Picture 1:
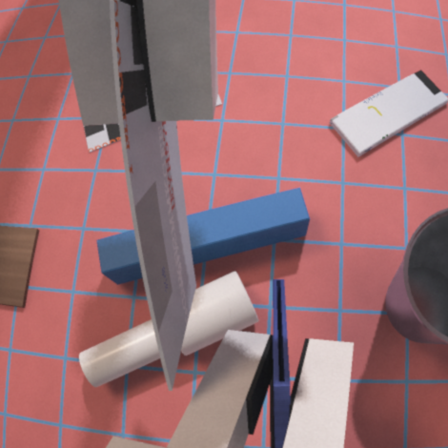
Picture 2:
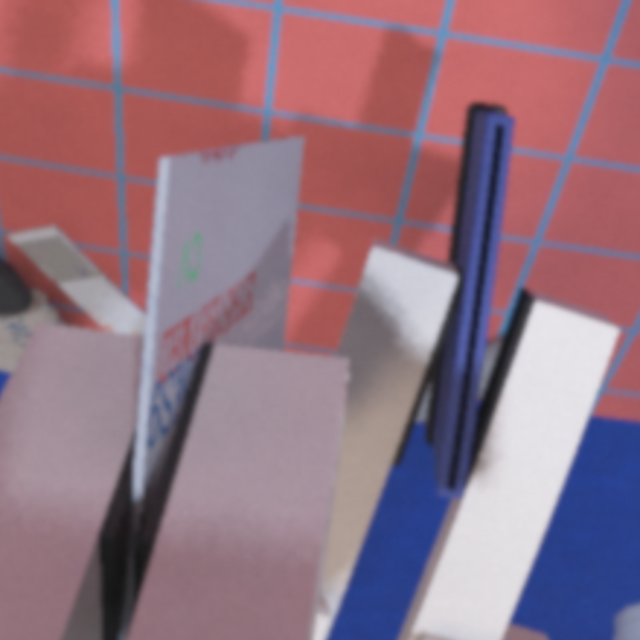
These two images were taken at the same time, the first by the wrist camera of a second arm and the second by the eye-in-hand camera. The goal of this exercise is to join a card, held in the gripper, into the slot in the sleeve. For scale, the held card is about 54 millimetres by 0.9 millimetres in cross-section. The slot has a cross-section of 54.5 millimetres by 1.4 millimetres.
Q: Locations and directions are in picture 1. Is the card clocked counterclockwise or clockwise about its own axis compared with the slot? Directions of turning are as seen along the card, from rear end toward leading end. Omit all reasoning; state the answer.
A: Counterclockwise
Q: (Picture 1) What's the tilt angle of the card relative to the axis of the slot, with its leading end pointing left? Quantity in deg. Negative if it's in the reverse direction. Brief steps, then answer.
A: Leading end at (184, 330)
50 mm back along its center line: (158, 157)
If it were straight, that would be at (169, 157)
The difference has a component of 11.9 px left
At about 3.97 px/mm, that's 11.9 / 3.97 = 3.0 mm
Its rear end leans asin(3.0 / 50) = 3° that way, so its leading end points right
Answer: -3
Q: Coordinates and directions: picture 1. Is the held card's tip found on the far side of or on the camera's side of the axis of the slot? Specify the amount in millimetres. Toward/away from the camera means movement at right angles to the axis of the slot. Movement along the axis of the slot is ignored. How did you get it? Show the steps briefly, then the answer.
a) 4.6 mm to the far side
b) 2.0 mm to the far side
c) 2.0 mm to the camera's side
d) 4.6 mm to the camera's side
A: Leading end at (184, 330), slot at (279, 322)
Gap along the axis ≈ 0.2 mm
Pushed straight in, it lands at (184, 331)
Its miss has a component of 3.7 px towards the camera
Scale that way ≈ 1.86 px/mm
Offset = 3.7 / 1.86 = 2.0 mm
Answer: c
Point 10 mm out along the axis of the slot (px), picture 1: (279, 292)
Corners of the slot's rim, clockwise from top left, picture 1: (276, 281), (280, 281), (284, 379), (278, 379)
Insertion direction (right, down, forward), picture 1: [-0.04, 0.91, 0.41]
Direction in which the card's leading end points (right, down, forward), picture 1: [0.02, 0.91, 0.41]
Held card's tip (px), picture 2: (284, 319)
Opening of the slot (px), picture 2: (476, 310)
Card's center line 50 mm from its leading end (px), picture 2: (218, 386)
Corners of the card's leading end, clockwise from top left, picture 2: (297, 145), (303, 145), (271, 487), (265, 487)
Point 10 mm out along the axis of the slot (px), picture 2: (480, 321)
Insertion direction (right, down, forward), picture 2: [0.10, 0.01, 1.00]
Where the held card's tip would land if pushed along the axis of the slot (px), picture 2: (284, 319)
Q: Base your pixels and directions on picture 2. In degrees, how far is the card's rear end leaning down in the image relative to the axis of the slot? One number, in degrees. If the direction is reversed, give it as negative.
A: 0
